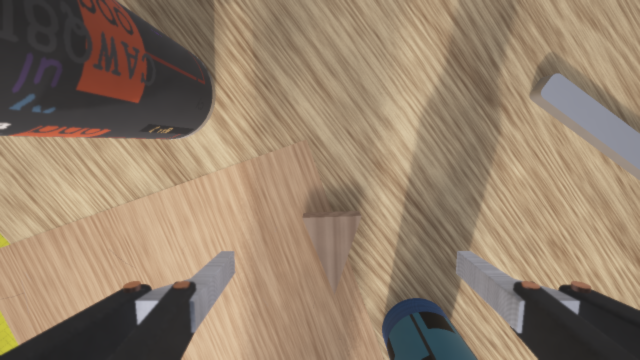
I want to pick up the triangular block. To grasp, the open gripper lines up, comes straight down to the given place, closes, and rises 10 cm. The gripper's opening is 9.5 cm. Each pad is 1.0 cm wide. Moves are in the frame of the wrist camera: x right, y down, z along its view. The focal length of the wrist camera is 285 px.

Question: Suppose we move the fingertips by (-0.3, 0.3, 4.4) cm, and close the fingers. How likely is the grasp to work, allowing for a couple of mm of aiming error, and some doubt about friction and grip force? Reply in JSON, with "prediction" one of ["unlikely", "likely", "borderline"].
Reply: {"prediction": "borderline"}
